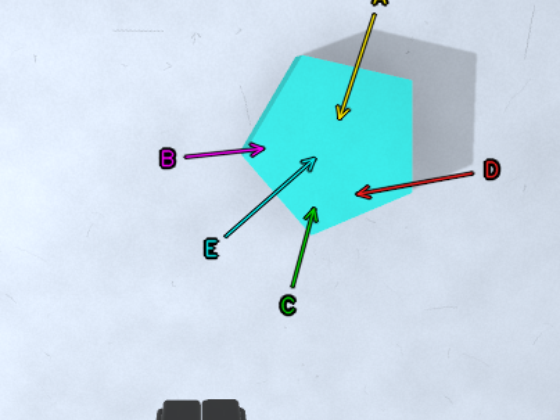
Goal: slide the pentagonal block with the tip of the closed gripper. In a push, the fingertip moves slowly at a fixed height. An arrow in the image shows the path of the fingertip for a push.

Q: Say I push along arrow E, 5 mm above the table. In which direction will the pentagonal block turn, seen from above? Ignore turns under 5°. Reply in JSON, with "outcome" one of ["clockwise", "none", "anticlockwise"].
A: {"outcome": "none"}
